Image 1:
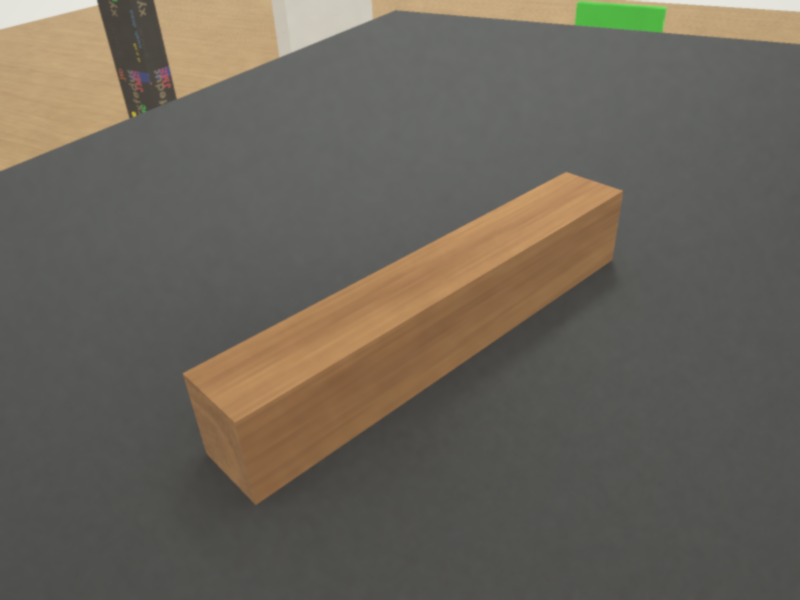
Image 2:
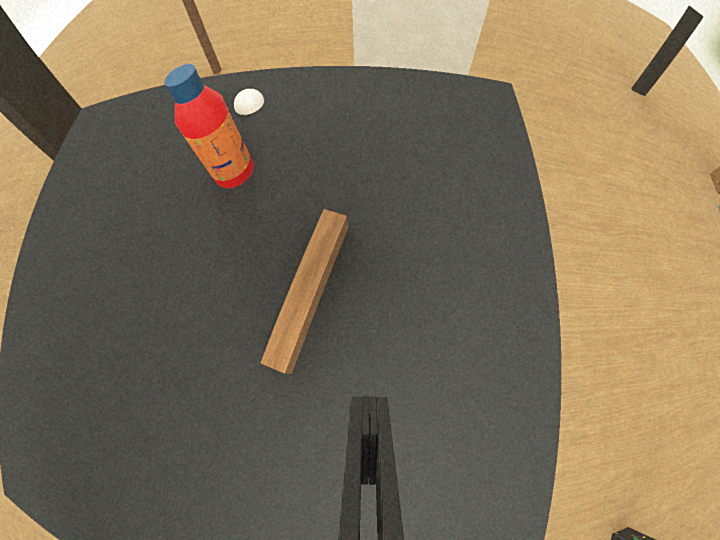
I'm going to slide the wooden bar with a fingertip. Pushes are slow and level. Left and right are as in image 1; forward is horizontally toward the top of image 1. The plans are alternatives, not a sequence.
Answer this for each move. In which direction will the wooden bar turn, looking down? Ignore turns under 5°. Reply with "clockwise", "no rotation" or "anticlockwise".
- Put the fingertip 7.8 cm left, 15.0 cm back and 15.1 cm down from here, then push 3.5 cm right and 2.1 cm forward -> no rotation
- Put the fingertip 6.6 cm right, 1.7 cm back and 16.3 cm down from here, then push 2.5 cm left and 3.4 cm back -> no rotation
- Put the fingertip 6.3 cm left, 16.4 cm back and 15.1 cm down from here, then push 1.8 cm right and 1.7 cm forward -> no rotation
